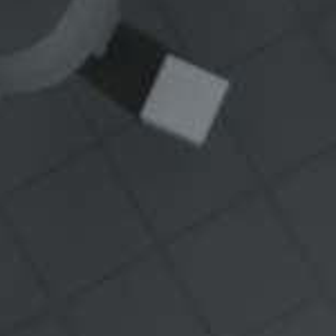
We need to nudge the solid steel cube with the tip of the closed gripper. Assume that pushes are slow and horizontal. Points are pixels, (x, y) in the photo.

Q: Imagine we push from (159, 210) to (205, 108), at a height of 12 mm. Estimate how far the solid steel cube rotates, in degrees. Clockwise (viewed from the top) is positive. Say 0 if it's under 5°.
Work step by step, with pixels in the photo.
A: In the photo, it goes mostly up.
The center of mass is at (184, 102).
The push's line passes right of the center of mass.
Pushing up, right of the center of mass, turns it counterclockwise.
Answer: -31
